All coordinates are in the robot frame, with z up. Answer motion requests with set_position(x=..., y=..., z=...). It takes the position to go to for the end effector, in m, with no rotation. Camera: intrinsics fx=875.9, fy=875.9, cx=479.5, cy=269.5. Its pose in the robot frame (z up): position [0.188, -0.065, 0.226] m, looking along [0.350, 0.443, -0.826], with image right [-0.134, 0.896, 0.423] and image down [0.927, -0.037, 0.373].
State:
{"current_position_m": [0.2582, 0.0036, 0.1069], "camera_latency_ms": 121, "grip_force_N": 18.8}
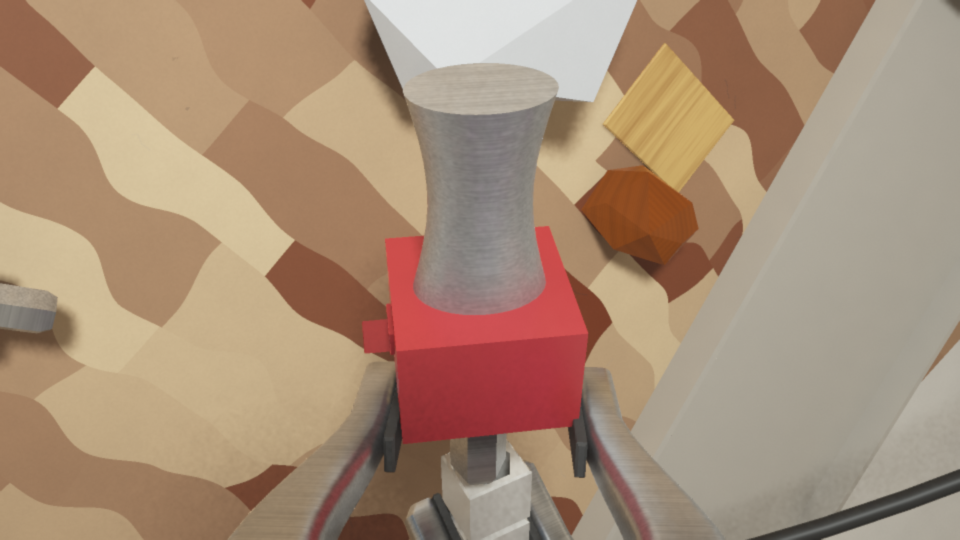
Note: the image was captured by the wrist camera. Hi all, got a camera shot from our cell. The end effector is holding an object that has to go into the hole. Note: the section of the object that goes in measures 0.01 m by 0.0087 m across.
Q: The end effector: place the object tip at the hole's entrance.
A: set_position(x=0.2606, y=0.0078, z=0.1023)

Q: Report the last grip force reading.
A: 18.8 N
